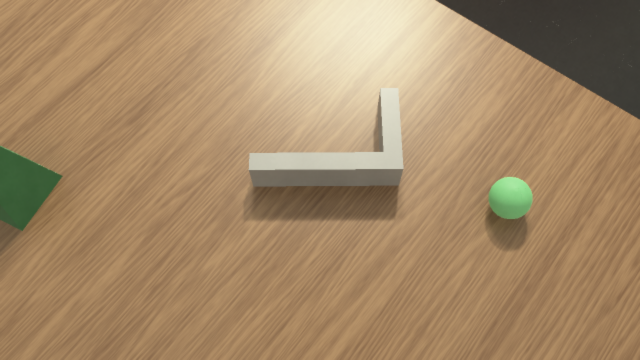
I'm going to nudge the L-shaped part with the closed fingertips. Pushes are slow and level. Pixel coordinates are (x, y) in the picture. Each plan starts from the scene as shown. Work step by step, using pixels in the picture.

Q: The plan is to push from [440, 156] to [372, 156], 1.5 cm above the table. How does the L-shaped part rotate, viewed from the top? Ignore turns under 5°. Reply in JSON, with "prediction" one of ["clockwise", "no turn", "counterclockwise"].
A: Center of mass: [347, 155]
Looking along the push, its line passes 0.1 cm left of the center of mass.
That leaves almost no lever to turn it.
Answer: {"prediction": "no turn"}

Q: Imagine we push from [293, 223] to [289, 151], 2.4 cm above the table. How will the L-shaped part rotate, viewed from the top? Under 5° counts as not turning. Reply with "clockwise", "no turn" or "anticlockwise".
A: Center of mass: [347, 155]
Looking along the push, its line passes 4.5 cm left of the center of mass.
Pushing on the left turns it clockwise.
Answer: clockwise

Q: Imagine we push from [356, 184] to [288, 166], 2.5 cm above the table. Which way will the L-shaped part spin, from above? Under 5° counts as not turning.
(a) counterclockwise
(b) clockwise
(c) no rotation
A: Center of mass: [347, 155]
Looking along the push, its line passes 2.6 cm left of the center of mass.
Pushing on the left turns it clockwise.
Answer: b

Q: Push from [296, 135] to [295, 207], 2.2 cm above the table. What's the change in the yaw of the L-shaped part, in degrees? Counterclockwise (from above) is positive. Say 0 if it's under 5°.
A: Center of mass: [347, 155]
Looking along the push, its line passes 4.0 cm right of the center of mass.
Pushing on the right turns it counterclockwise.
Answer: 35

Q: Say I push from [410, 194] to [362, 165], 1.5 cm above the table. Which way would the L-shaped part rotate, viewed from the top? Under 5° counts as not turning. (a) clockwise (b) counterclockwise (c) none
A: Center of mass: [347, 155]
The line of the push goes through the center of mass.
The fingertip meets that side 55° from head-on, so it slides along it, and the force ends up right of the center of mass.
That turns it counterclockwise.
Answer: b
